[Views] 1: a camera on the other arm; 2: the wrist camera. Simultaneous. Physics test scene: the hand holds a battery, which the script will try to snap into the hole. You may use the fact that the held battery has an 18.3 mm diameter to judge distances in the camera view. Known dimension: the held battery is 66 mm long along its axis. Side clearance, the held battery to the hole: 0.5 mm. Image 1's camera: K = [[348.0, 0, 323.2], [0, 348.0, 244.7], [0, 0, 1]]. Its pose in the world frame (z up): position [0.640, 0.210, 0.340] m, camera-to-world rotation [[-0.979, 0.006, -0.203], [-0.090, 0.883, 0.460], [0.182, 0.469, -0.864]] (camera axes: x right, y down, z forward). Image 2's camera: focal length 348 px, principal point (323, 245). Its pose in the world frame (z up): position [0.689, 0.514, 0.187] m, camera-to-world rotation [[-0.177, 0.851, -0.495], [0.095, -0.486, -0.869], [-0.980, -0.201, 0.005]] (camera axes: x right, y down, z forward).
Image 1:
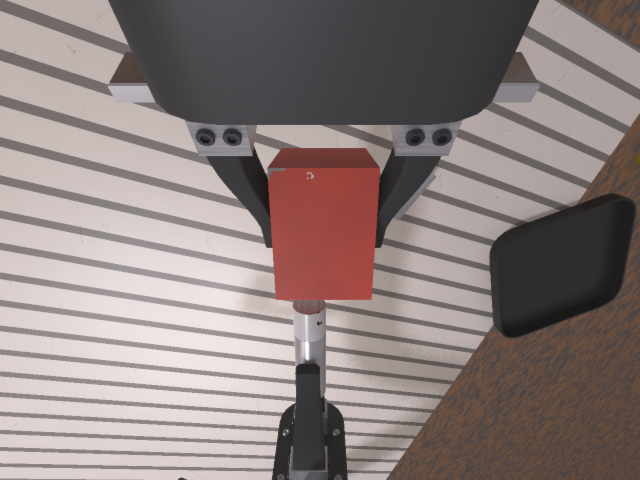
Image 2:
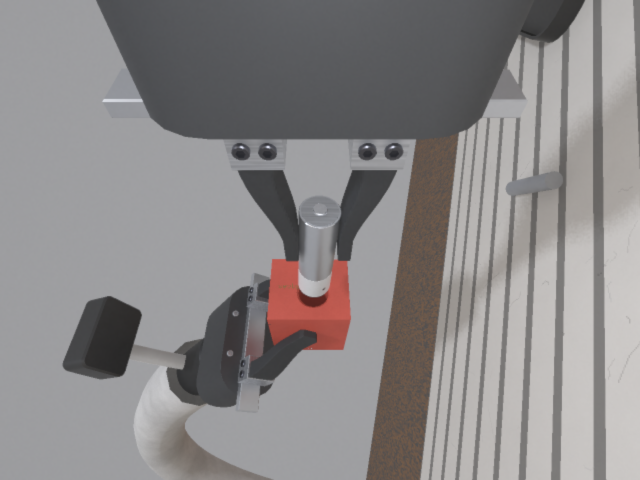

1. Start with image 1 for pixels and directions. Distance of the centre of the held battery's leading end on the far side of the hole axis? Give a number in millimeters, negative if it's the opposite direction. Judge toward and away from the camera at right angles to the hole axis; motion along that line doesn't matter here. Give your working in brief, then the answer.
Image 1: tip at (309, 304), hole at (317, 270)
Image 2: tip at (314, 282), hole at (313, 292)
Let g be the gap along the axis, d the offset away from image 1's camera, and s the offset to the right in image 1
s ≈ -4.6 mm
In image 1 it looks 18.4 mm out along the axis: 0.88 g - 0.47 d - 0.01 s = 18.4
In image 2 it looks 0.2 mm across the axis (right is positive): 1.0 d + 0.02 s = 0.2
Solving: g = 21.0 mm, d = 0.3 mm
Final answer: 0.3

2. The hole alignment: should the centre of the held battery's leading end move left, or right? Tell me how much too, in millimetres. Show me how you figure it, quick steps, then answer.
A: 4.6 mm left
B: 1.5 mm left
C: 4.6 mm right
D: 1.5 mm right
Tip at (309, 304), hole at (317, 270)
Gap along the axis ≈ 21.0 mm
Pushed straight in, it lands at (308, 270)
Its miss has a component of 8.8 px left
Scale that way ≈ 1.91 px/mm
Offset = 8.8 / 1.91 = 4.6 mm
Final answer: C

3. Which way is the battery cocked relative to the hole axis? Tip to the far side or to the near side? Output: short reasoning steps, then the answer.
Tip at (309, 304)
30 mm back along its center line: (310, 346)
If it were straight, that would be at (310, 347)
The difference has a component of 1.0 px to the far side
At about 1.15 px/mm, that's 1.0 / 1.15 = 0.9 mm
Its back end leans asin(0.9 / 30) = 2° that way, so its tip points to the near side
Final answer: Near side
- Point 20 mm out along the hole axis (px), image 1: (317, 302)
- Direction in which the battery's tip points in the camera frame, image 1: [0.00, -0.90, -0.43]
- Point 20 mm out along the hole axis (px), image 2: (313, 276)
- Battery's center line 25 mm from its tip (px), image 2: (316, 260)
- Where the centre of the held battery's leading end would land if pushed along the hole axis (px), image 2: (313, 298)
